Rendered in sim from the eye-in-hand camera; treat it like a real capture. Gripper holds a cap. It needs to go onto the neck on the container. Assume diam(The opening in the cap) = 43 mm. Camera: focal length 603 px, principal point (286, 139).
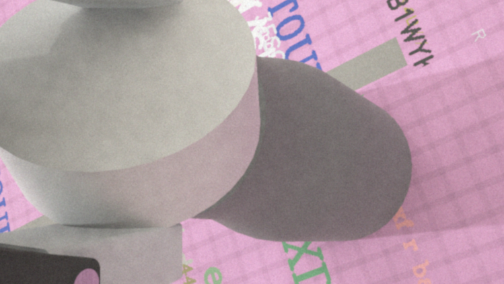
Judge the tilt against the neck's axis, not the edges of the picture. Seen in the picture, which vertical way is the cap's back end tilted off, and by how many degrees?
Up, 35.3°

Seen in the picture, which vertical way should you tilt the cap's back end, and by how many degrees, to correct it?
Down, 35.3°

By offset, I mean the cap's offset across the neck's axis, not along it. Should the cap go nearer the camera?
No

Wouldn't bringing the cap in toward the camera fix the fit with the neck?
No

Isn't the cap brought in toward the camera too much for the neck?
Yes

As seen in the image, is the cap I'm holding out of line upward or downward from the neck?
downward

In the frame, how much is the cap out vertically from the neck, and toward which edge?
3.7 mm, toward the bottom edge

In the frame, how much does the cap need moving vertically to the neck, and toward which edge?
3.7 mm, toward the top edge

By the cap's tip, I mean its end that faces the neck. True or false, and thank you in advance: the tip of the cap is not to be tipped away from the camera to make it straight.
True

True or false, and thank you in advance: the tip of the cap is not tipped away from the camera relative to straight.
False

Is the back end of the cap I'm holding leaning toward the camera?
Yes.
